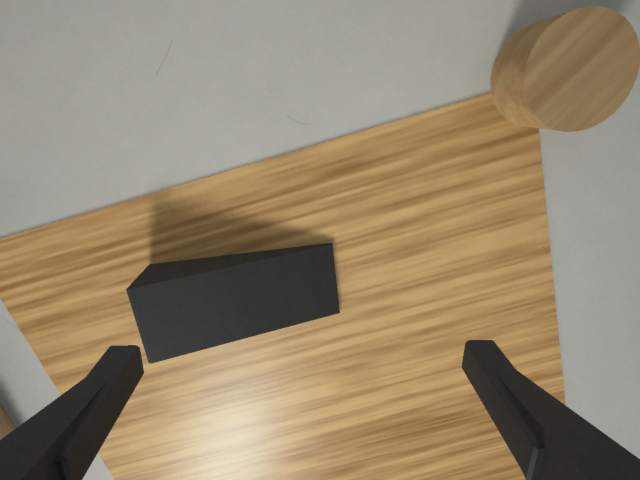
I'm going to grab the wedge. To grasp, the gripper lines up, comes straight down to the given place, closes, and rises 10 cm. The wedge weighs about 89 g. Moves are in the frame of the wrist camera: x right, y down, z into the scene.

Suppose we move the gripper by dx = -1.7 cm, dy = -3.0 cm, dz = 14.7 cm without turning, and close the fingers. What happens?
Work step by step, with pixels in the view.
Open fingertips: [224, 233] and [345, 232]
Their height above the table: 0.4 cm
Way in: clear.
Between the pads: nothing. They close 0.6 cm to the side of it.
Answer: The fingers miss it, and close on air.
